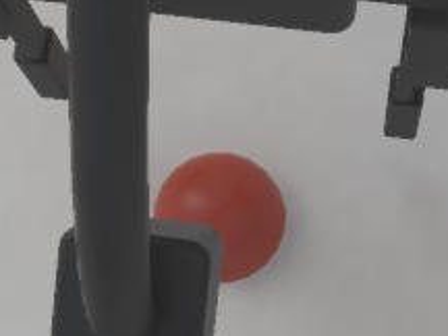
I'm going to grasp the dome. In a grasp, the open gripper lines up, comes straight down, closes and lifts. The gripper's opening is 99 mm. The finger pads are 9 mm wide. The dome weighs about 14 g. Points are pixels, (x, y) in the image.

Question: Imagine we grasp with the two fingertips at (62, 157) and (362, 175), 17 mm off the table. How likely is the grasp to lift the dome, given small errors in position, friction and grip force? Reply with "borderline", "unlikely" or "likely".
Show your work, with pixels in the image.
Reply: Way in: clear.
The fingers overlap it by 3 mm from their tips.
They meet a corner or a slope.
That's too steep for friction to hold.
Answer: unlikely
